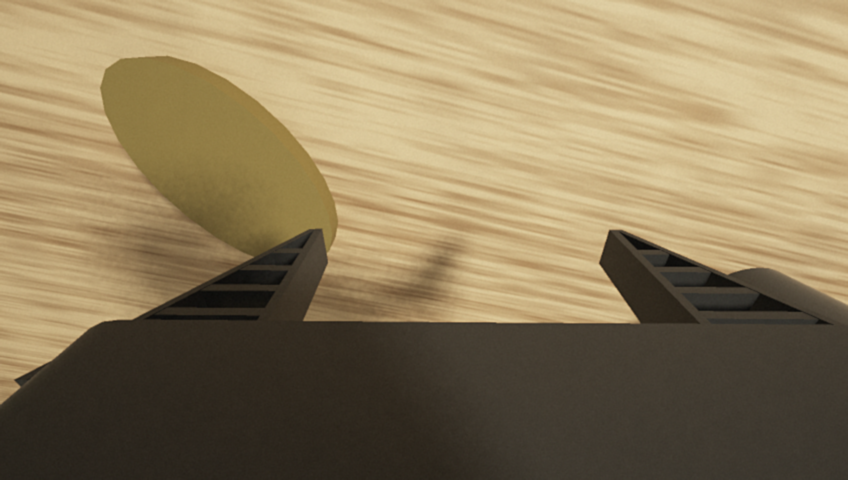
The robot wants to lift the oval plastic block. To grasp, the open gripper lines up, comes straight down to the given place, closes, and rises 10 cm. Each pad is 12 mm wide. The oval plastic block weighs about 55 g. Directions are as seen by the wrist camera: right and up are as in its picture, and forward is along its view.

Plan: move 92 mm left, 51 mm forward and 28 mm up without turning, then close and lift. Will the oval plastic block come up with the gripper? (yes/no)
yes
